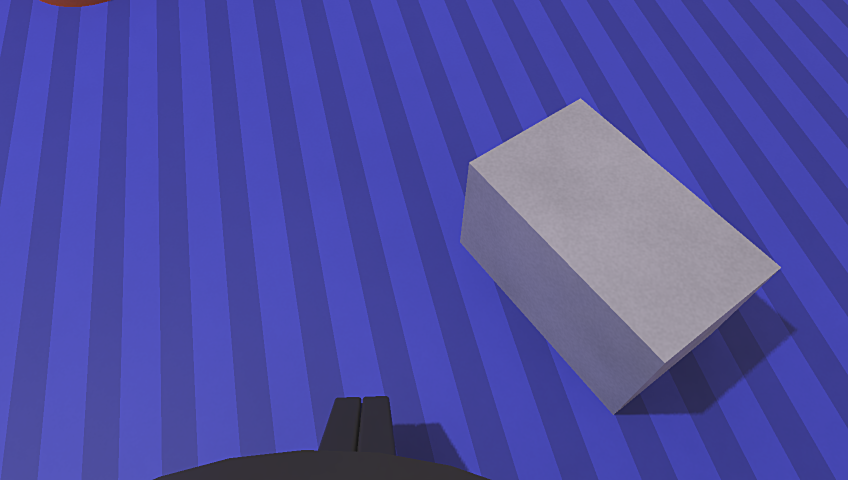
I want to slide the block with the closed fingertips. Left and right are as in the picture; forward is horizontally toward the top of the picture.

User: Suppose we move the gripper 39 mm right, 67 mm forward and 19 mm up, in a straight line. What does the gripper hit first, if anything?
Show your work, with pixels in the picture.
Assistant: Path of the gripper's tip: [363, 425] to [537, 119]
Height above the table: 15 mm to 34 mm
After 49 mm, a finger hits the block at [500, 200].
Answer: The block

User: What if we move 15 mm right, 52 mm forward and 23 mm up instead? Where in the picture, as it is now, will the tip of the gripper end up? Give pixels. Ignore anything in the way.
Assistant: [435, 159]

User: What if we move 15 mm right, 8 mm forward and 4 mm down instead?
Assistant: [434, 394]

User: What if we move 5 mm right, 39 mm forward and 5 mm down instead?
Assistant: [395, 271]
